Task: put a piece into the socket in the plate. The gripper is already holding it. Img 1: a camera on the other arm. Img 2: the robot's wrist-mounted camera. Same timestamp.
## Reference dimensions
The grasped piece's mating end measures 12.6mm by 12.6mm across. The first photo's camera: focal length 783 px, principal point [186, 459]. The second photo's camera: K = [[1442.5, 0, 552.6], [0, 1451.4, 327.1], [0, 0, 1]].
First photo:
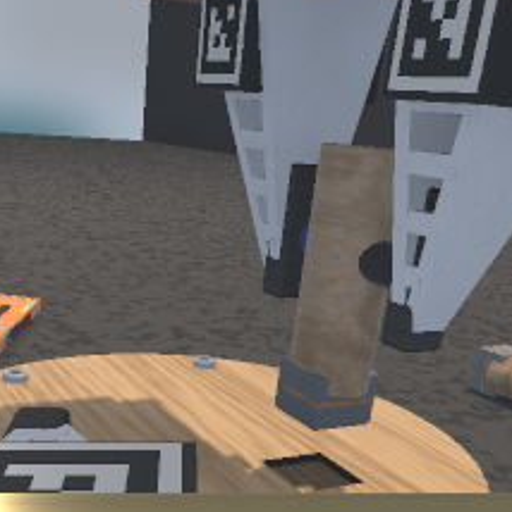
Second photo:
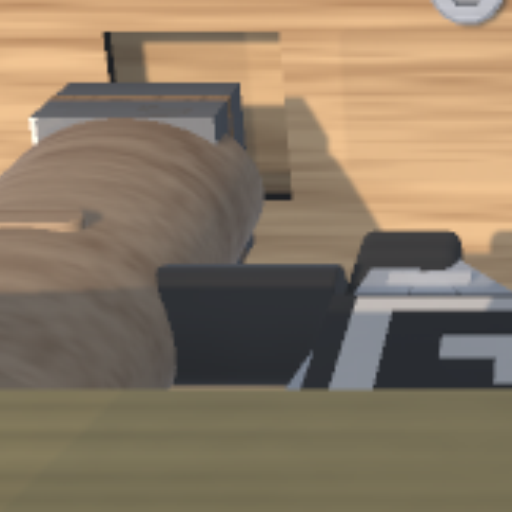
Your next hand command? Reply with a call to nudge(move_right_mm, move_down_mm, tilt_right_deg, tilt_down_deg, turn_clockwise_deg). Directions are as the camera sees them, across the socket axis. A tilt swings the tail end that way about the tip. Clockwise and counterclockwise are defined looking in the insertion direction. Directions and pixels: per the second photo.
nudge(0.0, 0.0, 0, 0, 0)
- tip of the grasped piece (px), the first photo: [320, 415]
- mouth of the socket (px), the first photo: [311, 471]
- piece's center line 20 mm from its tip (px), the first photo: [338, 310]
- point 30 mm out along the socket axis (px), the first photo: [337, 318]
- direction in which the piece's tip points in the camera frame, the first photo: [-0.08, 0.91, 0.41]
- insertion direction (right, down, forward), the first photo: [-0.08, 0.91, 0.41]
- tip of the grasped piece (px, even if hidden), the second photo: [166, 161]
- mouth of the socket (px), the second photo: [199, 118]
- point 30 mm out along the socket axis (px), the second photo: [96, 251]
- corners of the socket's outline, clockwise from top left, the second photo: [102, 32], [279, 32], [292, 200], [124, 200]
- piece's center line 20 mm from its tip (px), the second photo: [89, 260]
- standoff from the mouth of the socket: 12 mm
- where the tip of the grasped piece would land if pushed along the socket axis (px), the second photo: [199, 118]
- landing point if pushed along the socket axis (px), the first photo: [311, 471]
